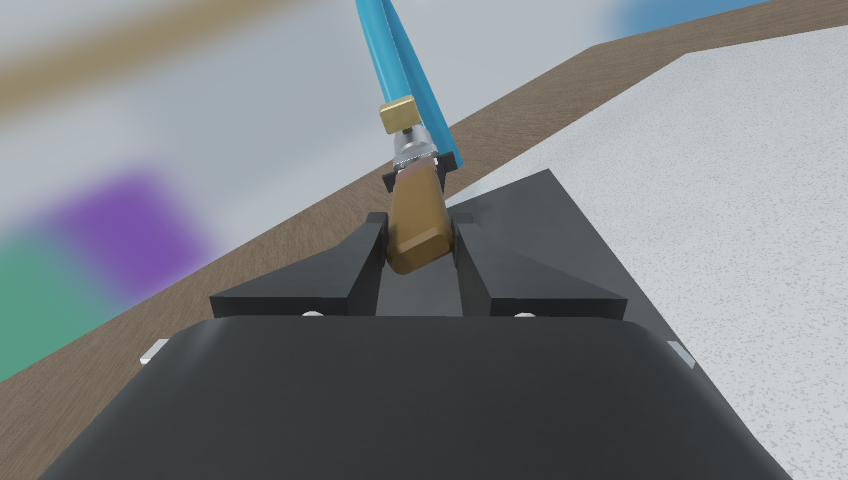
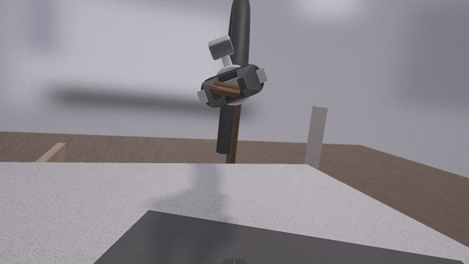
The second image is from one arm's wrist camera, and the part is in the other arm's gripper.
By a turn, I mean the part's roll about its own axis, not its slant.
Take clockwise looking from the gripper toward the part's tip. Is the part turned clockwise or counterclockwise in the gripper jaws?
Counterclockwise
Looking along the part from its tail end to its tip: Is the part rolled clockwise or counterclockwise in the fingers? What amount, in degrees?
Counterclockwise, 30°
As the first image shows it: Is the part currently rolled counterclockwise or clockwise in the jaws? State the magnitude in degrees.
Counterclockwise, 30°
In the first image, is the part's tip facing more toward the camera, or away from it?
Away
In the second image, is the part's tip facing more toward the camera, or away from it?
Toward
